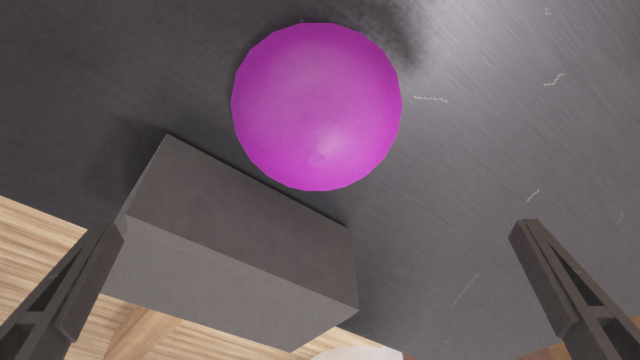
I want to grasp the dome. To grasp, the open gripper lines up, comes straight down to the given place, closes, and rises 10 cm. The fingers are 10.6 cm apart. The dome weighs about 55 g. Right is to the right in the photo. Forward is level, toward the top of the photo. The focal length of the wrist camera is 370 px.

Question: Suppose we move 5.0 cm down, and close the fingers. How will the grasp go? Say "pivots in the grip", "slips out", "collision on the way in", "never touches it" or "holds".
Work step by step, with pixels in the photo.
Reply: Open fingertips: (173, 128) and (458, 126)
Their height above the table: 2.2 cm
Way in: clear.
The fingers overlap it by 1.4 cm from their tips.
They meet a corner or a slope.
That's too steep for friction to hold.
Answer: slips out
